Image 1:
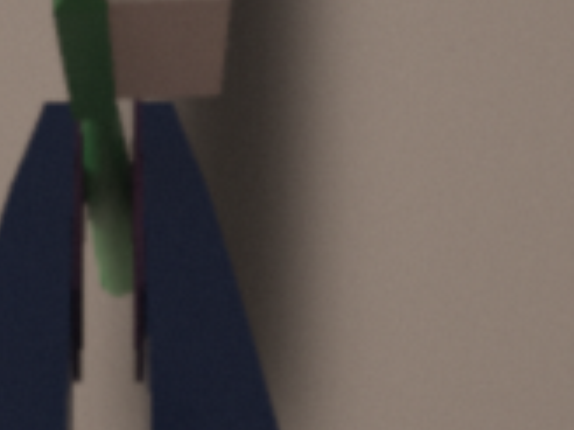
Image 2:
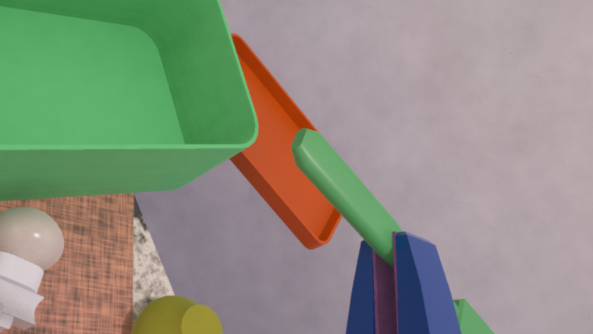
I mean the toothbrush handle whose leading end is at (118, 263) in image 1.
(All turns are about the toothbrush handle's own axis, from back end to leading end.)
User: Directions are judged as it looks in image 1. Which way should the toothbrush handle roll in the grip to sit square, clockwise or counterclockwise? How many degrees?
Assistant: clockwise, 2°
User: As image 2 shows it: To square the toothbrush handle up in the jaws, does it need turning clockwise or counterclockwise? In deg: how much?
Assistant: counterclockwise, 2°
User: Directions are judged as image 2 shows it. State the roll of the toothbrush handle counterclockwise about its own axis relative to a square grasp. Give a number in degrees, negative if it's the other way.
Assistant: -2
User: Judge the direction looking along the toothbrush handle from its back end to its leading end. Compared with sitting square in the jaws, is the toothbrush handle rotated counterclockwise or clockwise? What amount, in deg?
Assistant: counterclockwise, 2°
